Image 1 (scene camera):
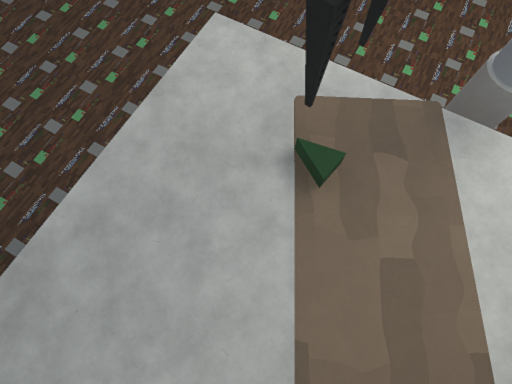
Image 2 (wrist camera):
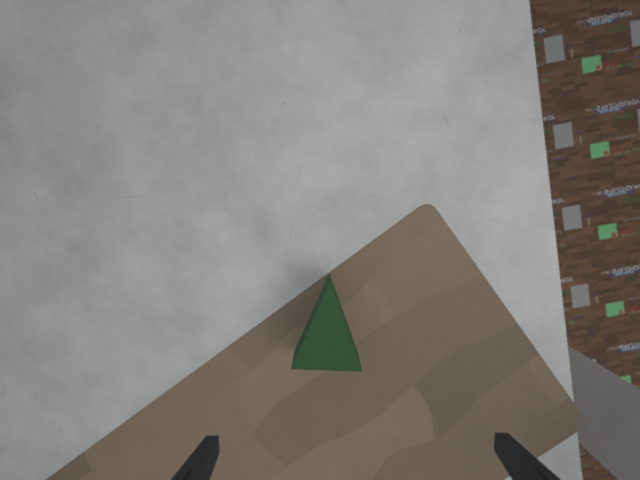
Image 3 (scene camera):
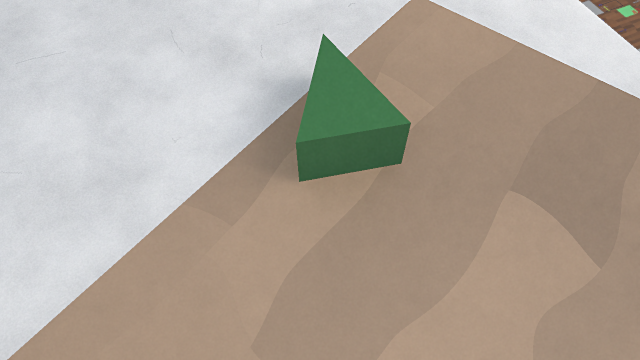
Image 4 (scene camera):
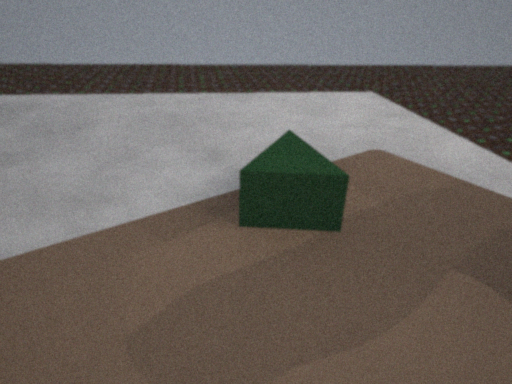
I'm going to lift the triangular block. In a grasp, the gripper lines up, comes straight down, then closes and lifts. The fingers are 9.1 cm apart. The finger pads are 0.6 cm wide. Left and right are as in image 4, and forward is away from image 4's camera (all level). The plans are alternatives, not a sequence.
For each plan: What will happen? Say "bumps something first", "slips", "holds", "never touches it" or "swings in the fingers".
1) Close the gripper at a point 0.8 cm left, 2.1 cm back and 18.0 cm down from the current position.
bumps something first
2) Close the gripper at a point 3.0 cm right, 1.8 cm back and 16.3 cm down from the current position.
bumps something first
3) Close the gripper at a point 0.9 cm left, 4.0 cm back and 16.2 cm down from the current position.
holds
